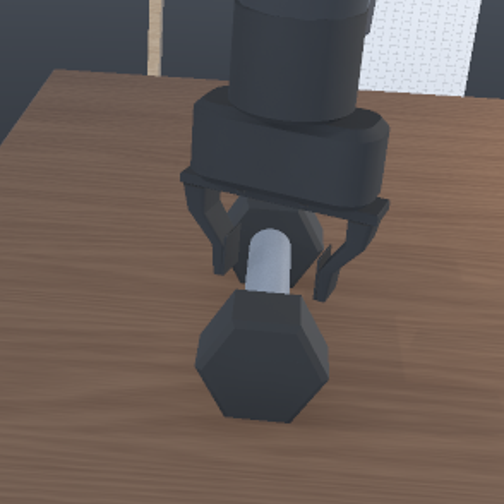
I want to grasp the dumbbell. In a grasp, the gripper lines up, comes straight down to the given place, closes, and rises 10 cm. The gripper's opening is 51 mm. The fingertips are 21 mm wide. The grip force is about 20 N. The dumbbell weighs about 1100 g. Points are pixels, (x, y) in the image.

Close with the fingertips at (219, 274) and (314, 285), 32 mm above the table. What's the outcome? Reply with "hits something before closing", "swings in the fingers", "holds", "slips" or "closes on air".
slips
